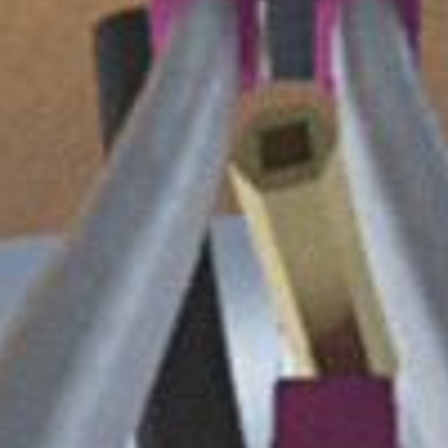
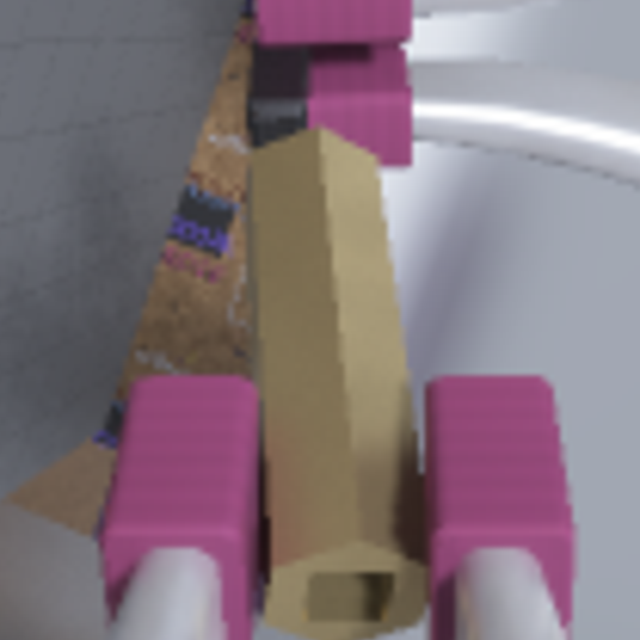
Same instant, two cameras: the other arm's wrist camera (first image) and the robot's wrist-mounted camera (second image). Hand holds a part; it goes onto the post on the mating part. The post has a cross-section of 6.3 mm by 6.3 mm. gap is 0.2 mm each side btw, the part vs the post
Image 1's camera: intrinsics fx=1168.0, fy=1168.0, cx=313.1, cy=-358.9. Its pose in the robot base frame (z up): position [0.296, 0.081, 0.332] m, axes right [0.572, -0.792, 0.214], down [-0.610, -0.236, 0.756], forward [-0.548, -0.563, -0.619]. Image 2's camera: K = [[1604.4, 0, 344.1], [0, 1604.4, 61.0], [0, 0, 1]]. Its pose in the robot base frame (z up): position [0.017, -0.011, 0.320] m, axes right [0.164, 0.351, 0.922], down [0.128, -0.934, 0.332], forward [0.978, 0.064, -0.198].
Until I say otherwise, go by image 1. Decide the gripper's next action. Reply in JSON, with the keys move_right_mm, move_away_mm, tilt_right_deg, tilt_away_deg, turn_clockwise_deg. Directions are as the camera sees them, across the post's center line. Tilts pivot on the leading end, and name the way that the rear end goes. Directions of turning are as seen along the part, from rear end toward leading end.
{"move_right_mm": 0.9, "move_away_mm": 3.7, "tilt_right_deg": -11, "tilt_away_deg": 5, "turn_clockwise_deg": -8}

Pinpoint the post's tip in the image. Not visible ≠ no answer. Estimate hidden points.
(290, 66)

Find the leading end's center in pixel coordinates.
(284, 146)

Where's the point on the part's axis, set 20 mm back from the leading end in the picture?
(315, 250)

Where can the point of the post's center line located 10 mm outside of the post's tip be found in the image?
(291, 119)

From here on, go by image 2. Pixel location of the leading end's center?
(309, 178)

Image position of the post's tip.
(276, 134)

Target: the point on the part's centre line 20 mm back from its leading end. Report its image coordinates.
(323, 328)

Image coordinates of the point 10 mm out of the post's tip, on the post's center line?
(273, 184)

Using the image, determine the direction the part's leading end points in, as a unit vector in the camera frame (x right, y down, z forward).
[-0.08, -0.62, 0.78]

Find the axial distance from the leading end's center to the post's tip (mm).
10.3 mm

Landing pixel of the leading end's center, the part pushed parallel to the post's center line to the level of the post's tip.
(311, 127)

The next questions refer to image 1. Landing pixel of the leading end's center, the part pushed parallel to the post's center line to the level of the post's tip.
(283, 91)

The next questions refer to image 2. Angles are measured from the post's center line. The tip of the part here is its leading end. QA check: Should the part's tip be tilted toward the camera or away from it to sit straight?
The tip should be tilted 10.7° away from the camera.

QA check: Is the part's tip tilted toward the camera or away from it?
The tip is tilted 10.7° toward the camera.
